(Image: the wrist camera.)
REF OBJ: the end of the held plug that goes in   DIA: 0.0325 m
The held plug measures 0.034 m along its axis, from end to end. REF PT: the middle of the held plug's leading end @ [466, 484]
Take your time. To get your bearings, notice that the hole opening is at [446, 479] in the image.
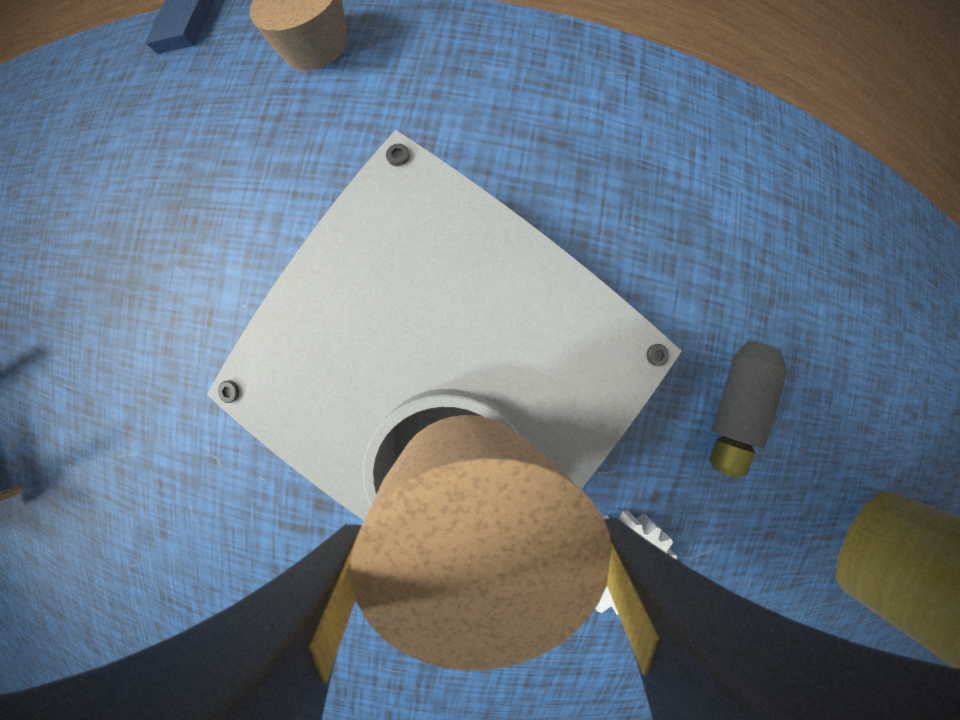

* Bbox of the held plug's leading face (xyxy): [394, 415, 536, 545]
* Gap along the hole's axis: 11.2 mm
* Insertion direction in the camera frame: [-0.06, -0.06, 1.00]
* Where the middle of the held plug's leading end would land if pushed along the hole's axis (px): [465, 467]
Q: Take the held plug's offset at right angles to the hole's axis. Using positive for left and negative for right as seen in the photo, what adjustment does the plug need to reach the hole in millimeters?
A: +4.2 mm
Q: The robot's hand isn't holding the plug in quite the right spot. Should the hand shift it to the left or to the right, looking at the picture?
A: It should shift it to the left.
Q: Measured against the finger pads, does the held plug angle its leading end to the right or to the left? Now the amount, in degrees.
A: Left, 5°
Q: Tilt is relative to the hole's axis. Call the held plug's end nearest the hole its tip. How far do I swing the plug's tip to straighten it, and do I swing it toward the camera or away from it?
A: 3°, away from the camera
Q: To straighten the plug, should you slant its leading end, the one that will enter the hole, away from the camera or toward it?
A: away
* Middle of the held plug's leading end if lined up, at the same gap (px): [445, 497]
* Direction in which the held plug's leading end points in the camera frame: [-0.10, -0.11, 0.99]
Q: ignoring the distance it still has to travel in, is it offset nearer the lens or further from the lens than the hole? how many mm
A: nearer the lens, 2.8 mm
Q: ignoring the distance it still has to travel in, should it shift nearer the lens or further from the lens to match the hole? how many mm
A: further from the lens, 2.8 mm
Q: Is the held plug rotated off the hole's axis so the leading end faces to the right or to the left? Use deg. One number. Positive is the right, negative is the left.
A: -2
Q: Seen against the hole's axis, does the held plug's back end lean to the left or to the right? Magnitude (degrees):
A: Right, 2°
